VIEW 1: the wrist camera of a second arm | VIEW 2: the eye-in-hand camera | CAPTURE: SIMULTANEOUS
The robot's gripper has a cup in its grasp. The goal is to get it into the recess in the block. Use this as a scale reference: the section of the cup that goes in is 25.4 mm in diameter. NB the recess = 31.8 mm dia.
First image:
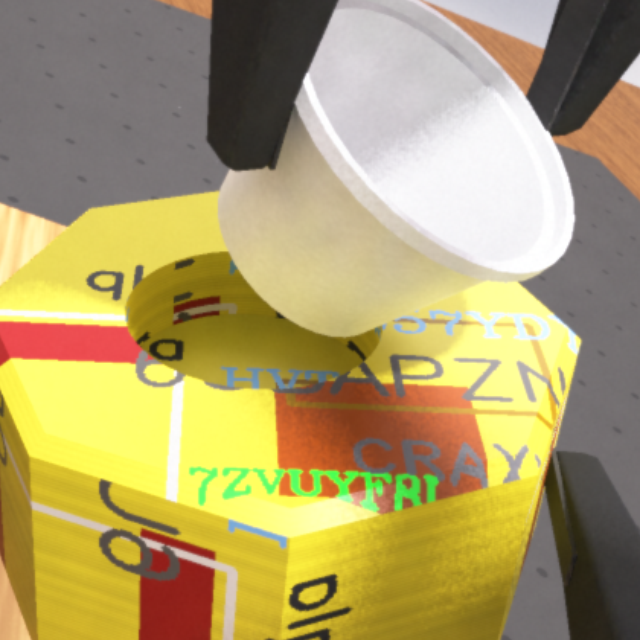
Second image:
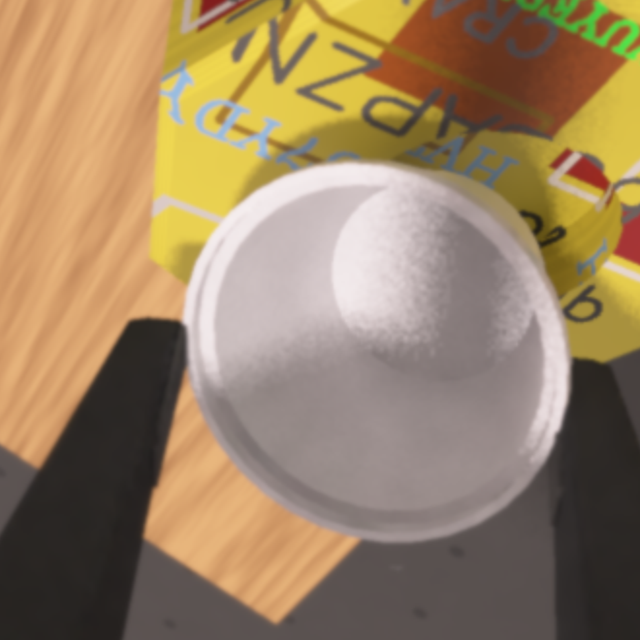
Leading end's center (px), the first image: [305, 246]
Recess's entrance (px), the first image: [254, 314]
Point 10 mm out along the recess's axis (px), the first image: [259, 243]
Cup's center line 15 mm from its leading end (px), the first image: [383, 174]
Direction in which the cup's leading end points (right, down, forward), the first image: [-0.57, 0.50, 0.65]
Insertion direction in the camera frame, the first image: [-0.07, 0.84, 0.54]
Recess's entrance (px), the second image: [484, 228]
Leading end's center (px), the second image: [434, 279]
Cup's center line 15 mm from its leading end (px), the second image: [396, 324]
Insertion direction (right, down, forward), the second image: [0.02, -0.74, 0.67]
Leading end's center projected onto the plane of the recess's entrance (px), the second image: [432, 221]
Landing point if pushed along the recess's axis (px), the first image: [299, 307]

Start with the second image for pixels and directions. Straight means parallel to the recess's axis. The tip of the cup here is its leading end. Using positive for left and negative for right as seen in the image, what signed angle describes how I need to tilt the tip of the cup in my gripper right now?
14.7°

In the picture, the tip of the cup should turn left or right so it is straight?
left

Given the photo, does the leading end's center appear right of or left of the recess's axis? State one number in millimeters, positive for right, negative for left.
-5.9

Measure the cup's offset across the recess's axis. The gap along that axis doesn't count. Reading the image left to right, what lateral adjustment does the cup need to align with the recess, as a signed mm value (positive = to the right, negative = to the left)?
+5.9 mm

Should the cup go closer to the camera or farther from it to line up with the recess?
Farther

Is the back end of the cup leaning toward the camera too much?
Yes

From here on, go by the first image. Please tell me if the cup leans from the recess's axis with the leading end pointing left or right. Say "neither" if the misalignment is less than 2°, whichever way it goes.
Left

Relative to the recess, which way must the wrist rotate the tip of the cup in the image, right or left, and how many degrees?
Right, 31.8 degrees
